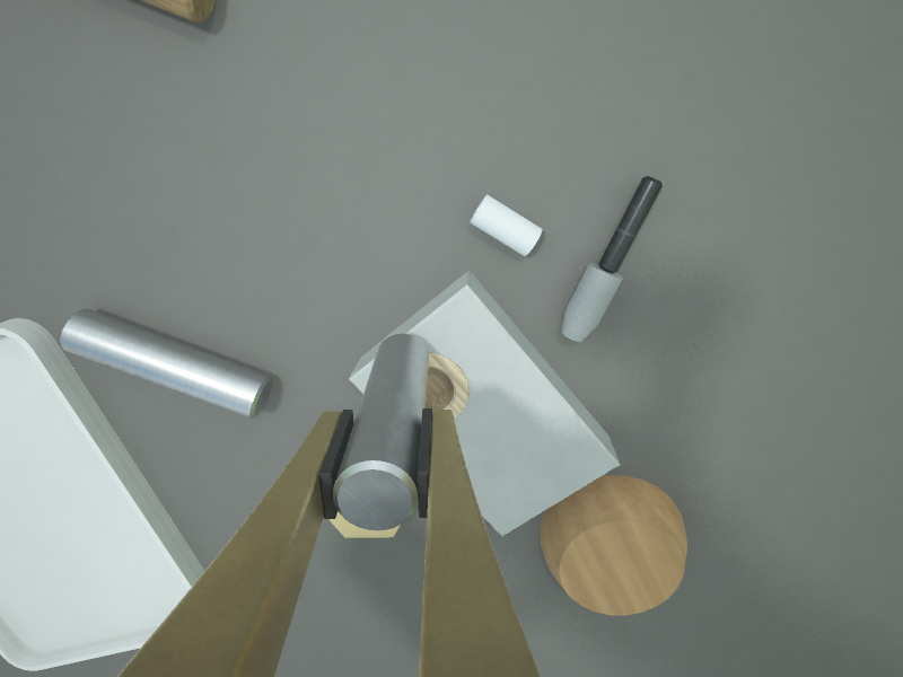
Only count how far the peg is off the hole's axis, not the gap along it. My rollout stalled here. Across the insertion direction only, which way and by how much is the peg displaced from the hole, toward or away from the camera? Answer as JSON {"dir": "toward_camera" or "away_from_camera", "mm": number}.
{"dir": "toward_camera", "mm": 11}

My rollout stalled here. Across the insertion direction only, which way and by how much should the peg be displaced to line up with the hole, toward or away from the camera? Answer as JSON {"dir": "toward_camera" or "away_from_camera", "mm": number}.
{"dir": "away_from_camera", "mm": 11}

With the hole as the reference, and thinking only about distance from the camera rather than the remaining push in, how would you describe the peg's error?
Closer to the camera than the target

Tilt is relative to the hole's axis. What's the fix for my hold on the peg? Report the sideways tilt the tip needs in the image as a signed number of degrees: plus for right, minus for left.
4°

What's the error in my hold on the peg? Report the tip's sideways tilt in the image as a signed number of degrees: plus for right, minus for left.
-4°

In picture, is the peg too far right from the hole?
No
